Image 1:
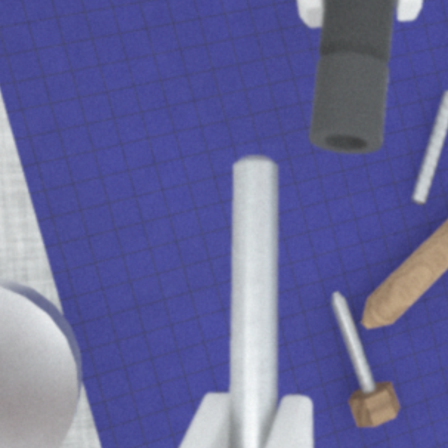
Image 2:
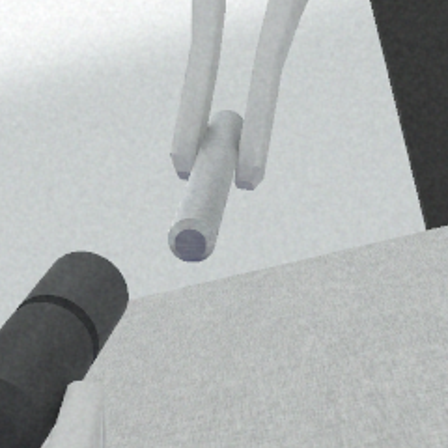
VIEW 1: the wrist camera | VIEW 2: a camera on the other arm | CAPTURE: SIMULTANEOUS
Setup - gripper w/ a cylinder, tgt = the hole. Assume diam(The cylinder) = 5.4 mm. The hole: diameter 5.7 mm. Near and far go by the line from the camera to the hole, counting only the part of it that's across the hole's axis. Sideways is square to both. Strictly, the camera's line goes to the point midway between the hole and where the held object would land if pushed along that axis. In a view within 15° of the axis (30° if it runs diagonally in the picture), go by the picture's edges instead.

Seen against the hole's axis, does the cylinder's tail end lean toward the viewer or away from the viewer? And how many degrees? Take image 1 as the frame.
0°

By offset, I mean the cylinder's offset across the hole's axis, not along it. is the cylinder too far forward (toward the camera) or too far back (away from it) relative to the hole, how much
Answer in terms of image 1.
too far forward, 3.6 mm

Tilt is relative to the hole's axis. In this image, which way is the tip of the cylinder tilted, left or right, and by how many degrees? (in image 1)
Left, 6 degrees
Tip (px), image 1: (256, 159)
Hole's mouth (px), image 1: (345, 142)
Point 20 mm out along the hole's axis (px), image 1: (330, 294)
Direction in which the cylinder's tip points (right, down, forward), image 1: [-0.03, -0.97, 0.23]
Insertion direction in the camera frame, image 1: [0.08, -0.97, 0.24]
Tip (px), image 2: (190, 243)
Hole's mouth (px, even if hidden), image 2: (87, 290)
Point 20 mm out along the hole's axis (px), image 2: (137, 219)
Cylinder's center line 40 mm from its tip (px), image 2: (226, 130)
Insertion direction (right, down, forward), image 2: [-0.24, 0.31, -0.92]
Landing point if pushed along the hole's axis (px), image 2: (180, 262)
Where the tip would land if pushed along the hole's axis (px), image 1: (260, 122)
